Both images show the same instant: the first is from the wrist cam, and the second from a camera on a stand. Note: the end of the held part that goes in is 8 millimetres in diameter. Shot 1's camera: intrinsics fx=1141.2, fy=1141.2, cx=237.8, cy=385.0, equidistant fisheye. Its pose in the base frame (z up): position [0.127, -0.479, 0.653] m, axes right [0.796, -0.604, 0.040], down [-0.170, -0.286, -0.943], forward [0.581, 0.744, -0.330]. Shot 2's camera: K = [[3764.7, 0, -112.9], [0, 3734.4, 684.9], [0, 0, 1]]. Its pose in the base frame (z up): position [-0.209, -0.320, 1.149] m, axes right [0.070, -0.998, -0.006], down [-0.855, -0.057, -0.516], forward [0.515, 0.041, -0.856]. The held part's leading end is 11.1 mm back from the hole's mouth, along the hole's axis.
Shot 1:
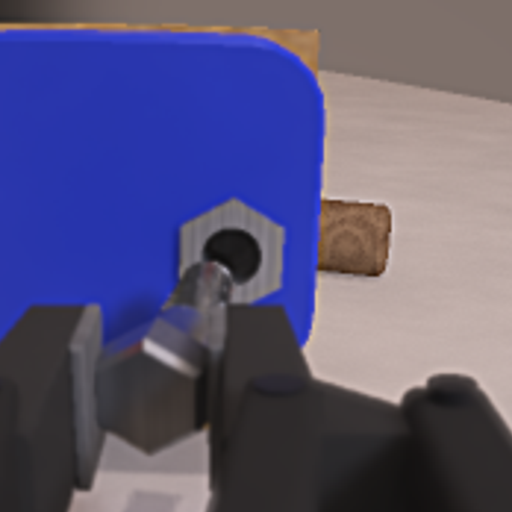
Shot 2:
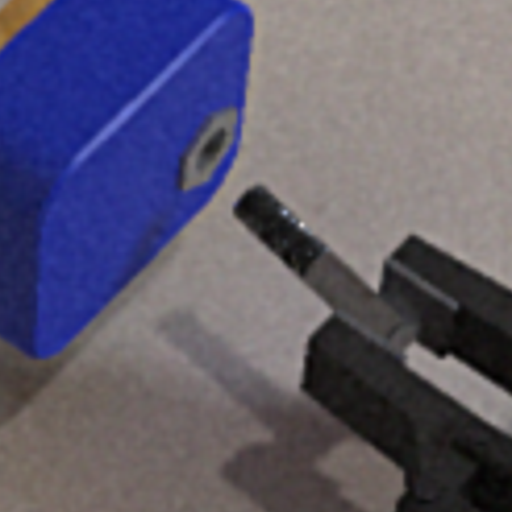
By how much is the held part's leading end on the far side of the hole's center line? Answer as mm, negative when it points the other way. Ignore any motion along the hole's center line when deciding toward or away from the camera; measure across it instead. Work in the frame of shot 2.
-0.5
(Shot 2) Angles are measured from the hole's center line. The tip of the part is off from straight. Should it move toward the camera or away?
toward
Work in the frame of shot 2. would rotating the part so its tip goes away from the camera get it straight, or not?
no
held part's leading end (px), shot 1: [207, 286]
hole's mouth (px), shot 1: [231, 257]
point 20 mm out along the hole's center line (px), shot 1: [235, 290]
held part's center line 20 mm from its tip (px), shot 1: [180, 337]
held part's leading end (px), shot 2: [247, 199]
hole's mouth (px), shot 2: [210, 150]
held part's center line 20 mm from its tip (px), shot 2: [323, 271]
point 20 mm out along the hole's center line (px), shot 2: [299, 205]
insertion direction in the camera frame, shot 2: [-0.77, -0.54, 0.33]
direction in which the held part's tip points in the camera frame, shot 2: [-0.65, -0.69, 0.32]
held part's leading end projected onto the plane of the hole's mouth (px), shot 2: [198, 168]
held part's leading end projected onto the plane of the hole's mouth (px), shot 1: [207, 268]
